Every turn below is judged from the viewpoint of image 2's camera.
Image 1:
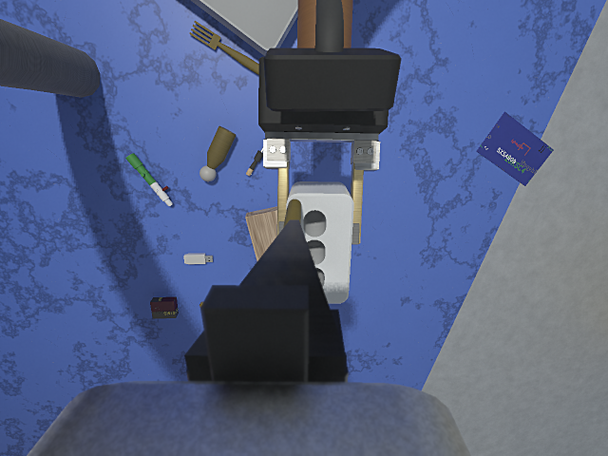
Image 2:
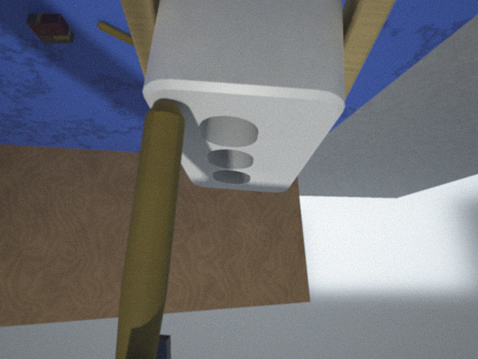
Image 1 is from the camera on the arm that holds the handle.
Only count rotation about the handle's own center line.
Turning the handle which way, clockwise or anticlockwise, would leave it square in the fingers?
anticlockwise

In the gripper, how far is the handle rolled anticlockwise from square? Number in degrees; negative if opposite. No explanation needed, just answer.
-19
